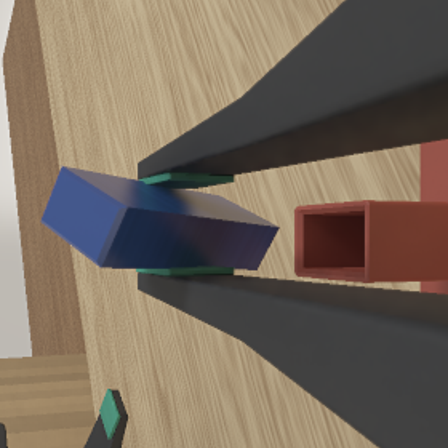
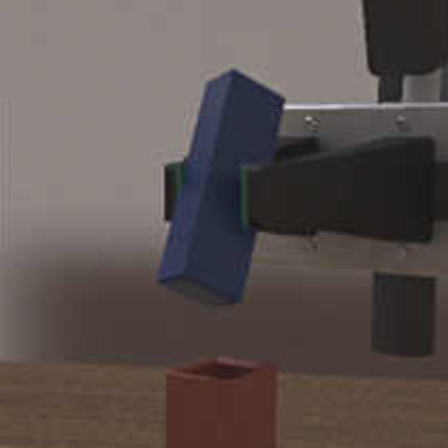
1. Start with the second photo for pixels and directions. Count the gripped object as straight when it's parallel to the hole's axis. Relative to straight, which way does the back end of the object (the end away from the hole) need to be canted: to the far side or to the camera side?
Camera side
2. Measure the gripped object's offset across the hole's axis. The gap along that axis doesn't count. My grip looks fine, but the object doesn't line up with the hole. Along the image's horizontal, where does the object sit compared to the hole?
To the left of it.
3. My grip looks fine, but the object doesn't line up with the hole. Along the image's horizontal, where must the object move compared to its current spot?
To the right of it.
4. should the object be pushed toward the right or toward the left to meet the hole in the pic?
toward the right
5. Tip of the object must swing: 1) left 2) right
2
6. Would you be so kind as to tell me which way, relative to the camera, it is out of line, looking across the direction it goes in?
Toward the camera
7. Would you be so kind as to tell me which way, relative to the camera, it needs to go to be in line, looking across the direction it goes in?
Away from the camera
